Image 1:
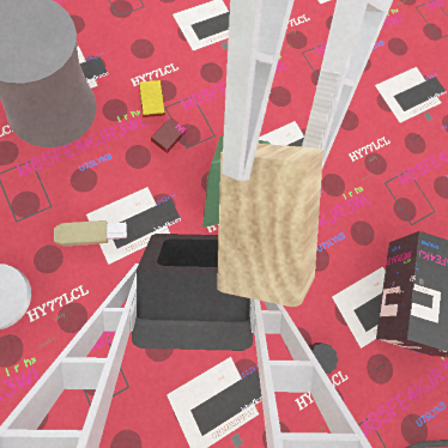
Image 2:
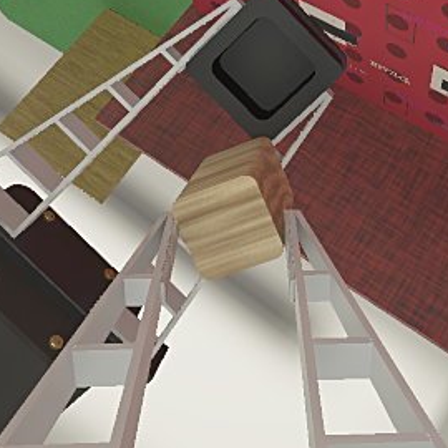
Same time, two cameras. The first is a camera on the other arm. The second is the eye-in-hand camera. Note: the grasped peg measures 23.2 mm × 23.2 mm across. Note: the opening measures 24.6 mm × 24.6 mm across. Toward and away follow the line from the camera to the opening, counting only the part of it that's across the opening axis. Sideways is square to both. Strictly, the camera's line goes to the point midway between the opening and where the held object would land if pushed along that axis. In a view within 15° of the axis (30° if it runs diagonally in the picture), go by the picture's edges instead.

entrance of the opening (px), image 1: (196, 252)
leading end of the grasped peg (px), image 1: (267, 281)
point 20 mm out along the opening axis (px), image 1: (197, 195)
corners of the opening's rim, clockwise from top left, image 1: (164, 238), (231, 240), (233, 267), (155, 265)
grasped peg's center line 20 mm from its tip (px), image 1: (271, 213)
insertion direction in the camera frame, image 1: [-0.03, 0.98, 0.18]
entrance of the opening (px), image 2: (263, 69)
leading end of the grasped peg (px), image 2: (248, 180)
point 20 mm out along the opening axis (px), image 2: (254, 80)
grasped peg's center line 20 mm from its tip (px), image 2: (238, 204)
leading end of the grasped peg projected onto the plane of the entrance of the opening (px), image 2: (249, 178)
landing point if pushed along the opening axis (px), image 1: (267, 290)
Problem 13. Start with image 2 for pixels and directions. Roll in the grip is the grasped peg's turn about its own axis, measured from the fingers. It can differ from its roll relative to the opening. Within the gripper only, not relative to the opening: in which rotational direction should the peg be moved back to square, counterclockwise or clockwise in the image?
Clockwise
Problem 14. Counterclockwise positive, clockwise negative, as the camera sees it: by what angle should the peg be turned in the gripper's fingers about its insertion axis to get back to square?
-22°
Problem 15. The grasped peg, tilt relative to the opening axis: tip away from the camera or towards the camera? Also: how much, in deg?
0°
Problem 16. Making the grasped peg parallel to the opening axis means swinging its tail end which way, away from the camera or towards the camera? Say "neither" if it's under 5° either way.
neither
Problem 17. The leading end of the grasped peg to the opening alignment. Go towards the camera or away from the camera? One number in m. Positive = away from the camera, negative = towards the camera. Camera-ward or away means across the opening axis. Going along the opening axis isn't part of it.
-0.0327
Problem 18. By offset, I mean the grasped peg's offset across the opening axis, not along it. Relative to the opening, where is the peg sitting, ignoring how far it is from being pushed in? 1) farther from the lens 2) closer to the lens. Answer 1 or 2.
1
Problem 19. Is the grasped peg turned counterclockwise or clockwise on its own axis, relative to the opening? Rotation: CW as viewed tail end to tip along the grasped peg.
clockwise
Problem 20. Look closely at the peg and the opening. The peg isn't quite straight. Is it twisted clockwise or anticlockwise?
clockwise
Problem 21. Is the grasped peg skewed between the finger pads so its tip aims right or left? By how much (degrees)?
8° right
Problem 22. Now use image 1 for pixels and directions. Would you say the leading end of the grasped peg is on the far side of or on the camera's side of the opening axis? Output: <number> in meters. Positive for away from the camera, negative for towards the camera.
-0.0267
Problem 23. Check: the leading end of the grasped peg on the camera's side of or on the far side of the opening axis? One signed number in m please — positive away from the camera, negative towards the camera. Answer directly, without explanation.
-0.0267
